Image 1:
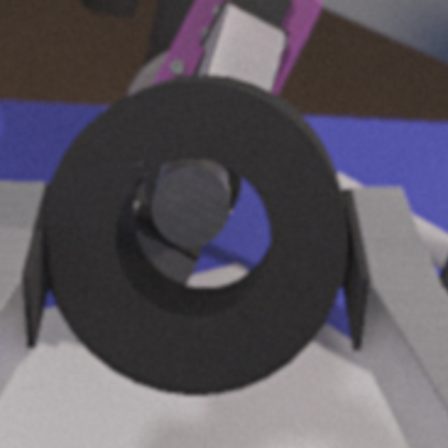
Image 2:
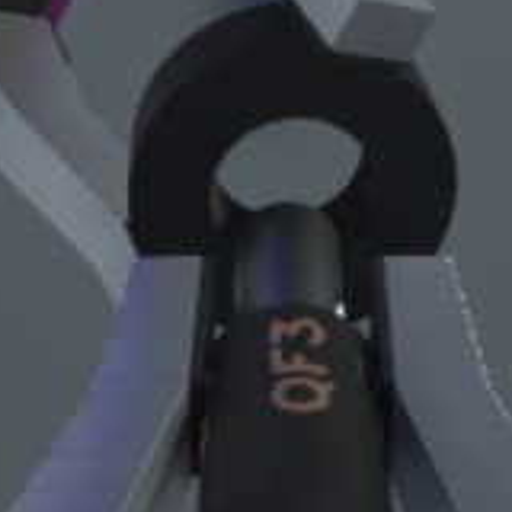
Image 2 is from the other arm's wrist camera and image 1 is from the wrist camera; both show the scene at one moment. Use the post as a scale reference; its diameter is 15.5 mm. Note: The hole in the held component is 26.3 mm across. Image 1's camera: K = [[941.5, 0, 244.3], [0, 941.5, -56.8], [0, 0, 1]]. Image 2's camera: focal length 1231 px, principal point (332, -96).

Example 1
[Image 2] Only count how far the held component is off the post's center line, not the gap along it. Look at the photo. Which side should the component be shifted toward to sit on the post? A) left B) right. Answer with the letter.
A

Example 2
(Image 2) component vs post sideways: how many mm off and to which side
1.6 mm, right

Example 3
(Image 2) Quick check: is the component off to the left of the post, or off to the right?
It's off to the right.

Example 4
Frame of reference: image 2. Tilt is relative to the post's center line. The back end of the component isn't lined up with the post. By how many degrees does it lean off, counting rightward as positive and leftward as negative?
-4°

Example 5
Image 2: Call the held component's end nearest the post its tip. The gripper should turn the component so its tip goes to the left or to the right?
So the tip goes to the left.

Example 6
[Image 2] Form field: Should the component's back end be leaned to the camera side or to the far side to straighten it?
The back end should be leaned 6° to the camera side.

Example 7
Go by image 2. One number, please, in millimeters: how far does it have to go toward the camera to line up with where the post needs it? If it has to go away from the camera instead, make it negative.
-1.9 mm

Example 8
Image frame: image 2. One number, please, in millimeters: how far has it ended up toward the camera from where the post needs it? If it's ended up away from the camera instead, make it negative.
+1.9 mm
